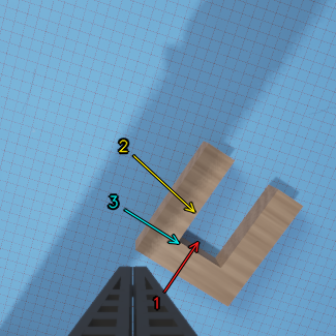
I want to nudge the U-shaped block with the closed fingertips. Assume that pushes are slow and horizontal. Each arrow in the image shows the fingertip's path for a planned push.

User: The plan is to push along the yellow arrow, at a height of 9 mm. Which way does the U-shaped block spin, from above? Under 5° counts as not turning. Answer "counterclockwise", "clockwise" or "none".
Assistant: none
